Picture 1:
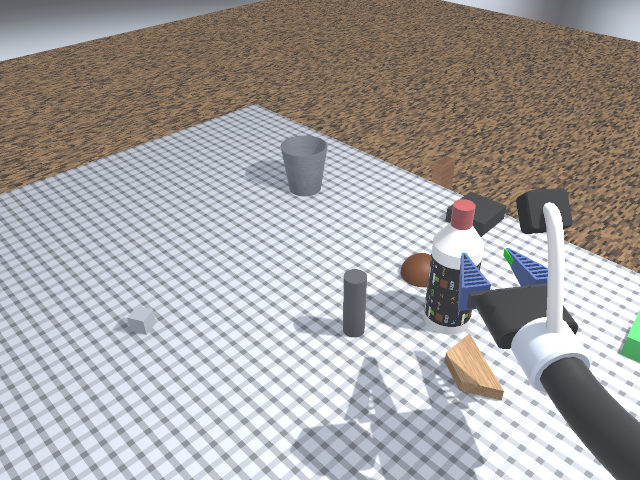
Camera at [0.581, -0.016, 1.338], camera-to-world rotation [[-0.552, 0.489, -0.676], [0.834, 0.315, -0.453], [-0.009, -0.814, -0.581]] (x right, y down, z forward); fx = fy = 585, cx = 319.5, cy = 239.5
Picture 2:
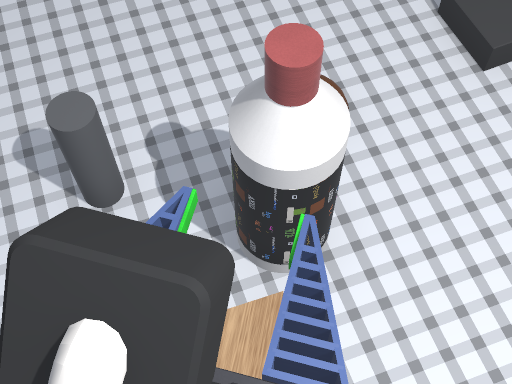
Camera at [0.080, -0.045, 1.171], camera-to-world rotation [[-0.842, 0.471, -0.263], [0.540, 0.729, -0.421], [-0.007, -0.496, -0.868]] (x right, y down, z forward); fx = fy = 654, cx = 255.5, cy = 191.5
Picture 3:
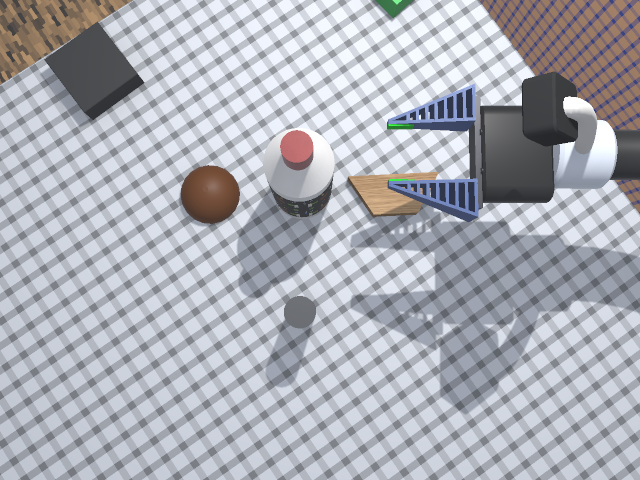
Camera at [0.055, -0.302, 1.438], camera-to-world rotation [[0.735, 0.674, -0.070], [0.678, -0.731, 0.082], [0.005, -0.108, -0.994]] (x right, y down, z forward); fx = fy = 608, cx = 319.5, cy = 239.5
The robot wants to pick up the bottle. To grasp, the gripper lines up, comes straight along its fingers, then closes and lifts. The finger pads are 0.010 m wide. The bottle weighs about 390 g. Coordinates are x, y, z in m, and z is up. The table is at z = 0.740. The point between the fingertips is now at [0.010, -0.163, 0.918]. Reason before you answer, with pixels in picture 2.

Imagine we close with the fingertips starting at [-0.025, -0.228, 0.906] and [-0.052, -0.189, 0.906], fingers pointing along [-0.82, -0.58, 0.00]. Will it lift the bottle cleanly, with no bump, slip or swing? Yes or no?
Open fingertips: [239, 90] and [326, 118]
Their height above the table: 0.166 m
Way in: clear.
The fingers overlap it by 0.004 m from their tips.
They meet a corner or a slope.
That's too steep for friction to hold.
Answer: No
